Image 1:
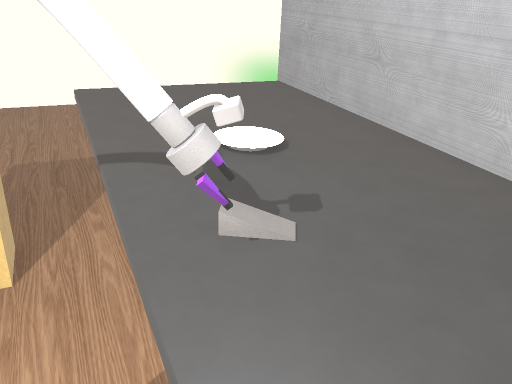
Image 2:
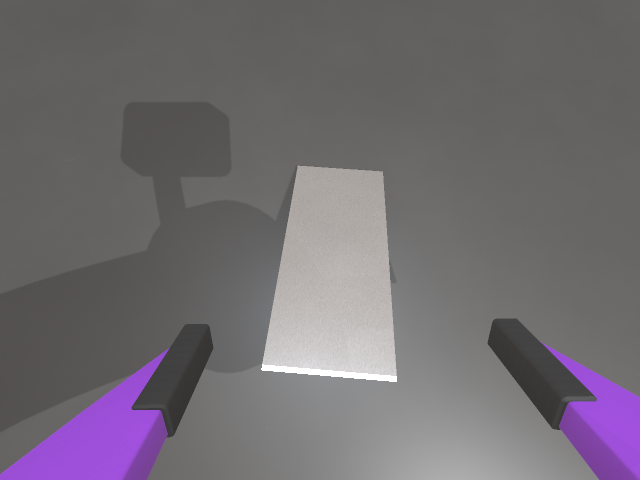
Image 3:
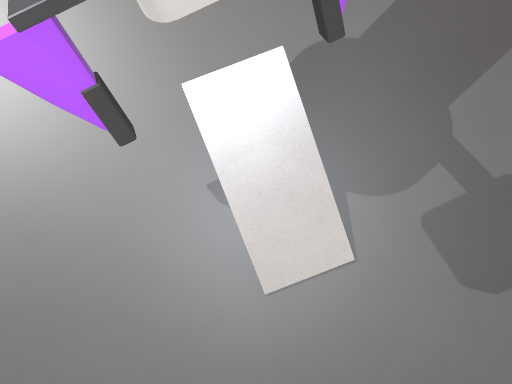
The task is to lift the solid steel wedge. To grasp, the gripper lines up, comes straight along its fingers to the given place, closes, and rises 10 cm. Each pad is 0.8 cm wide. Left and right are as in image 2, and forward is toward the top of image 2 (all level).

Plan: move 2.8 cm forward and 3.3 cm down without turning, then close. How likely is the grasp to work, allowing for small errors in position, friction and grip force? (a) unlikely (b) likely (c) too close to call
c

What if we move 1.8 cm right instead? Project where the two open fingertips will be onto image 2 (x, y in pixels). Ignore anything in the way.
(266, 336) and (543, 331)

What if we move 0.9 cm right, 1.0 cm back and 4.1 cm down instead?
(260, 360) and (463, 356)

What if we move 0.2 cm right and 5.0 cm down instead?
(250, 337) and (437, 333)
